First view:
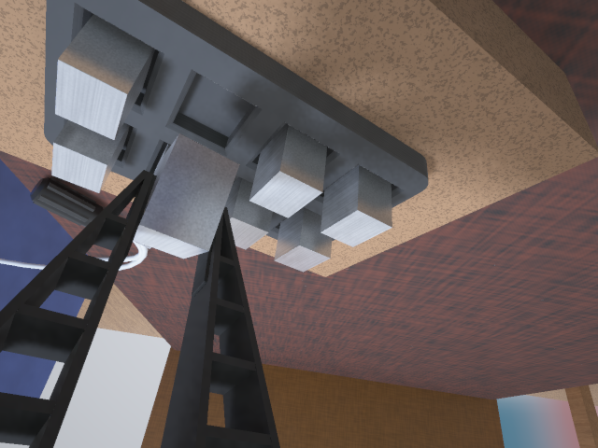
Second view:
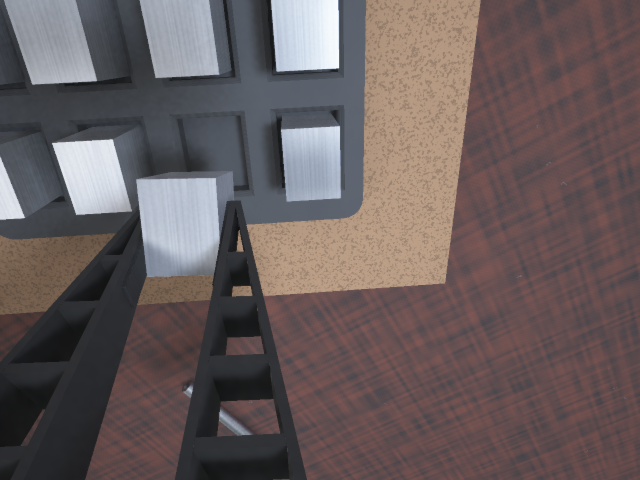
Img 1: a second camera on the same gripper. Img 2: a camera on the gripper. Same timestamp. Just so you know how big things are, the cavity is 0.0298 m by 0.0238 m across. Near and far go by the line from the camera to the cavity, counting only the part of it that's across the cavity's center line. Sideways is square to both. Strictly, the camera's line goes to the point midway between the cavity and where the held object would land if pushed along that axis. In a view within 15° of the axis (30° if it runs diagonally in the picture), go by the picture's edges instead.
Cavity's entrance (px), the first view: x=211, y=118
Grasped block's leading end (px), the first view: x=197, y=162
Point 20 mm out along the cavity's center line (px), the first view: x=197, y=156
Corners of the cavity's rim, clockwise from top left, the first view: x=195, y=76, x=255, y=109, x=224, y=152, x=171, y=126
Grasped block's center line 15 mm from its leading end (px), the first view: x=181, y=203
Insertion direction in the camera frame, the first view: [0.13, -0.84, 0.53]
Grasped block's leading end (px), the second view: x=204, y=210
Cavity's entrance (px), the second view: x=213, y=157
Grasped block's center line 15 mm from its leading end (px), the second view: x=193, y=218
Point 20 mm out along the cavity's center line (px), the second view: x=203, y=172
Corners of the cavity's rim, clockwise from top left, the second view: x=175, y=119, x=239, y=116, x=248, y=191, x=190, y=195
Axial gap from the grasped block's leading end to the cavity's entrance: 30 mm
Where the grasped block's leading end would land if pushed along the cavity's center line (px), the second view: x=219, y=182
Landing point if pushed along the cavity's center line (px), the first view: x=219, y=101
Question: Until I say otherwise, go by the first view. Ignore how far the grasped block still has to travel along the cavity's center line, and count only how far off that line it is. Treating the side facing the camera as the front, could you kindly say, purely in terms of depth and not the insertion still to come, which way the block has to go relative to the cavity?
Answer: Toward the back
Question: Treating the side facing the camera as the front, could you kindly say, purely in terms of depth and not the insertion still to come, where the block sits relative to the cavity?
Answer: In front of it
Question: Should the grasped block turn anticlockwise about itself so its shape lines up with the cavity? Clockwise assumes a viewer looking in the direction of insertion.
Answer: Yes
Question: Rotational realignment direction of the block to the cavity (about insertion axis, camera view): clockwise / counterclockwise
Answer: counterclockwise
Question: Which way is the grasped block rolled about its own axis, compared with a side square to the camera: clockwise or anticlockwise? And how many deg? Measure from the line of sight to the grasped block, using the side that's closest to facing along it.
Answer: 9° clockwise
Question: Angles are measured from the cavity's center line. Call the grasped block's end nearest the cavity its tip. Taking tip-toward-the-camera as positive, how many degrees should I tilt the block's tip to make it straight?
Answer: -13 degrees
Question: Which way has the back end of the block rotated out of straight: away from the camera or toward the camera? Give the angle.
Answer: Away from the camera, 13°
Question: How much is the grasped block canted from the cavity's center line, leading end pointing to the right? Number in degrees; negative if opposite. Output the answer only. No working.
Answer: 2
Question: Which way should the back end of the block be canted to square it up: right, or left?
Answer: It should be canted right.
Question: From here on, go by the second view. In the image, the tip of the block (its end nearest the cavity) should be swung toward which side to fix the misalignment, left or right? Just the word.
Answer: left
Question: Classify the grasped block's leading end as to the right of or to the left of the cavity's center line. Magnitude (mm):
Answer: 7 mm right
